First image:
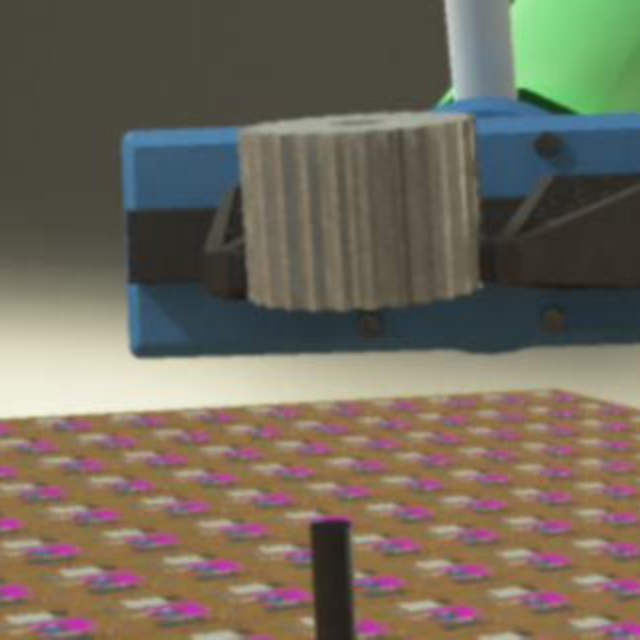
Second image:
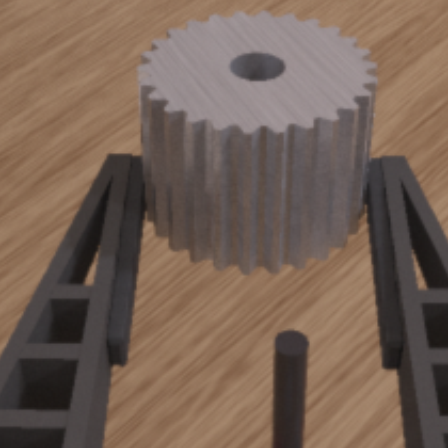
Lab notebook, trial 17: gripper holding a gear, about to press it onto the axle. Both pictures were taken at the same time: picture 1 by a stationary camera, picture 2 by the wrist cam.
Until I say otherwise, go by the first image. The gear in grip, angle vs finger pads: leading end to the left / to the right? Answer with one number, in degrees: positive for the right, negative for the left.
1
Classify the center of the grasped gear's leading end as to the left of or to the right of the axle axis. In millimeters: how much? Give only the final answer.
right, 6 mm
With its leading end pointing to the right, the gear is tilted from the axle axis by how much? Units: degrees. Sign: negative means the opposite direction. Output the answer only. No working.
1
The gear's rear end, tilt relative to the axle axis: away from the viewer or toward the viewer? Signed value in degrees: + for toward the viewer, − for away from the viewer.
1
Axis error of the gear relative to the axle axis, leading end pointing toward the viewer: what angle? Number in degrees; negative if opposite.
-1
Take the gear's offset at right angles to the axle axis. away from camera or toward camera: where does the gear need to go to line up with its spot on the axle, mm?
toward camera, 1 mm
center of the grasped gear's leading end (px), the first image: [367, 289]
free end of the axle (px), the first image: [330, 525]
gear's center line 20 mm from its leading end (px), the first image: [358, 131]
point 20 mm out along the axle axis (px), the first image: [322, 368]
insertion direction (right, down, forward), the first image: [0.04, 1.00, 0.08]
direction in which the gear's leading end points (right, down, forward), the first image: [0.05, 0.99, 0.10]
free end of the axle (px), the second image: [291, 342]
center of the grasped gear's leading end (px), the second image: [254, 201]
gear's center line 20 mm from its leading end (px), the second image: [257, 74]
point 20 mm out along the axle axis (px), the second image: [295, 243]
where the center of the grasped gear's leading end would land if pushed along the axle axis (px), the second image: [253, 353]
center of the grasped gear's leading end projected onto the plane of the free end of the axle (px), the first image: [379, 518]
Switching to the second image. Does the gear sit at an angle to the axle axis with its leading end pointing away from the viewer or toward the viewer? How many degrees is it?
toward, 1°
